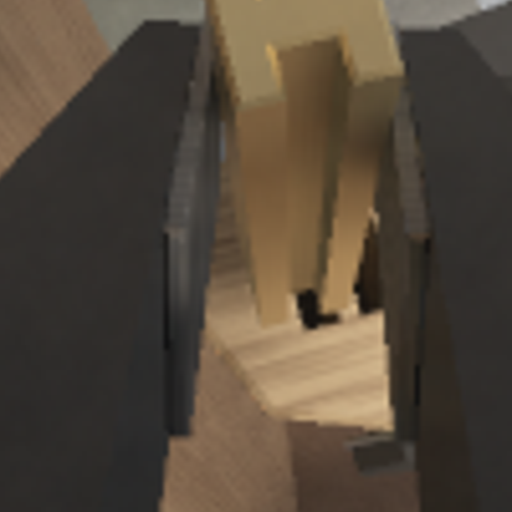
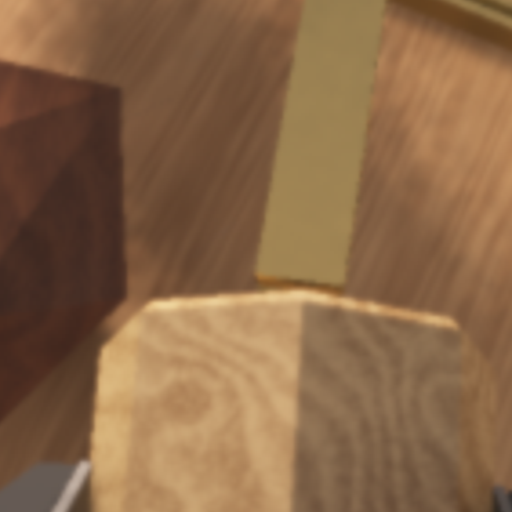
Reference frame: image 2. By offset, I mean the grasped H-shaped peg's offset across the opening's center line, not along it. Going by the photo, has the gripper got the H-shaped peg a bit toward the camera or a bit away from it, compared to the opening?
A bit away from the camera, 5 mm.

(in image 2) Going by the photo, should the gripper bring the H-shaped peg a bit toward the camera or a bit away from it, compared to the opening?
A bit toward the camera, 5 mm.

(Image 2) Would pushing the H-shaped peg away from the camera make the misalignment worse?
Yes

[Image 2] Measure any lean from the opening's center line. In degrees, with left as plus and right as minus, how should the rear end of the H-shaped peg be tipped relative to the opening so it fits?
+5°

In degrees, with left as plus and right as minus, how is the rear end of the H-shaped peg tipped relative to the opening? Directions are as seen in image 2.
-5°

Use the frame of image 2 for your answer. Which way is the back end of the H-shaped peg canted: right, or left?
It's canted right.
